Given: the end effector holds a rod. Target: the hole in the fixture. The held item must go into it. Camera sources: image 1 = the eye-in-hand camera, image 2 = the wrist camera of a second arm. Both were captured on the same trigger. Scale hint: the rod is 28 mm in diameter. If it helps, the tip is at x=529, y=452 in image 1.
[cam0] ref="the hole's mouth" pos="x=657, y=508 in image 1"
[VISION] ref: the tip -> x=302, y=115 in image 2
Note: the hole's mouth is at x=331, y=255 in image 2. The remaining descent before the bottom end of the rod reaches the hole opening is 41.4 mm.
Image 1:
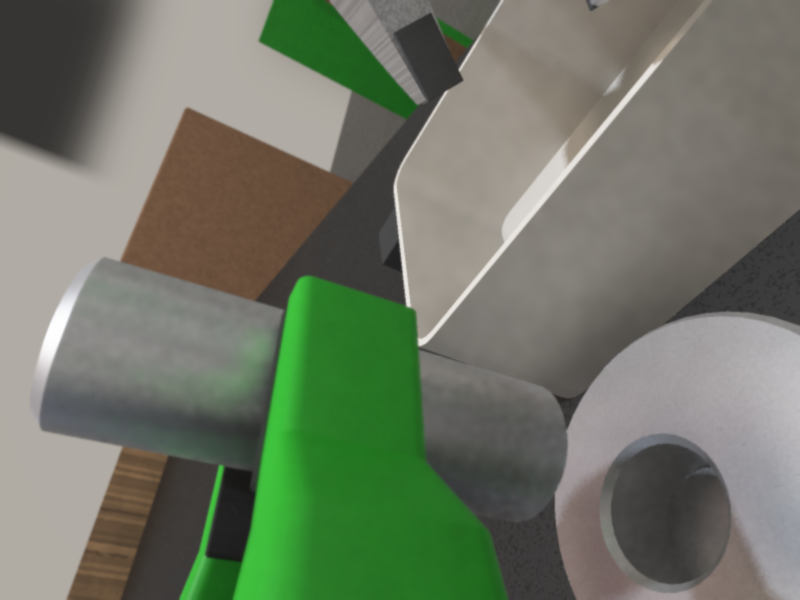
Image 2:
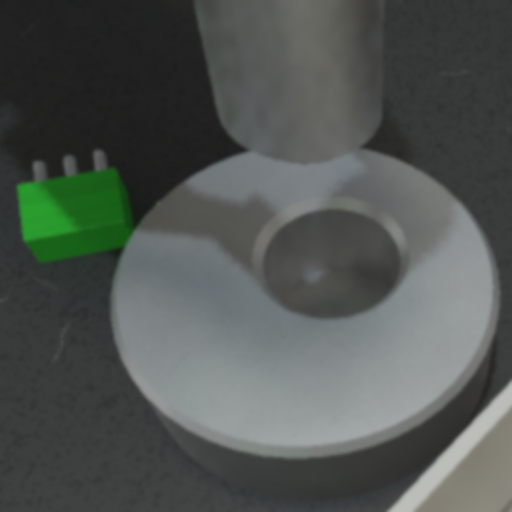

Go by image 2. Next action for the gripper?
Tilt the rod's tail end 3° to the left and 2° toward the viewer, pivoting on its tip. Shift the rod 1.4 mm to the right and 4.1 mm away from the viewer. Then guide it straight in.
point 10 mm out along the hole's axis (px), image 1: x=627, y=500
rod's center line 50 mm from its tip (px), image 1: x=299, y=396
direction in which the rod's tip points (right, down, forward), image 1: [0.90, 0.29, 0.33]
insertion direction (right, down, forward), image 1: [0.87, 0.33, 0.37]
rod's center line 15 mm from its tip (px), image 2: x=293, y=30
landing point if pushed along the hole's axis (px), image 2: x=327, y=270
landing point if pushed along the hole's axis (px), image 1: x=665, y=492
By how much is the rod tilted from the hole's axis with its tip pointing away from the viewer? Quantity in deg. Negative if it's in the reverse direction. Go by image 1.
-3
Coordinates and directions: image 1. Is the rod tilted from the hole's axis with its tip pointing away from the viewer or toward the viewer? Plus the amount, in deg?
toward, 3°
